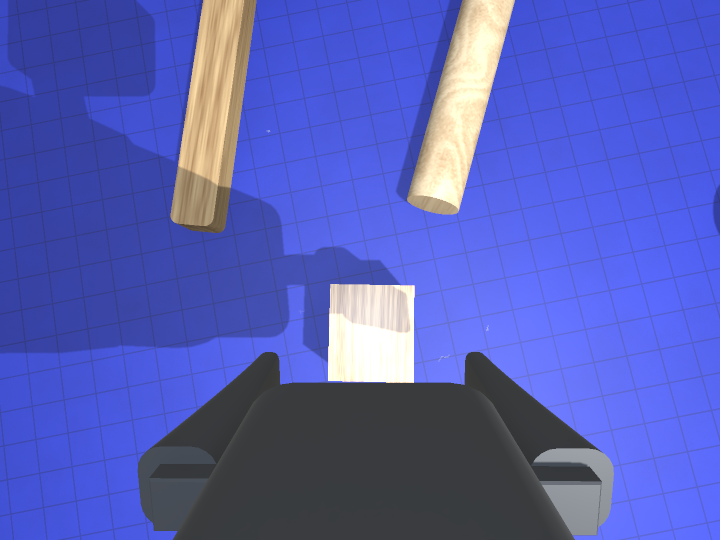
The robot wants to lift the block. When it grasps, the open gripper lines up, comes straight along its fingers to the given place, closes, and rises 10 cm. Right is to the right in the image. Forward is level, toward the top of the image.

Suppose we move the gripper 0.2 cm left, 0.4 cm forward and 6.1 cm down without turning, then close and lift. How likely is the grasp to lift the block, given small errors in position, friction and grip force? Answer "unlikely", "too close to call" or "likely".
too close to call

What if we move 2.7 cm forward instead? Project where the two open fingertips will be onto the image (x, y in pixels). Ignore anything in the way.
(281, 300) and (462, 299)

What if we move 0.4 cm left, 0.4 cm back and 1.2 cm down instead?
(275, 379) and (447, 379)
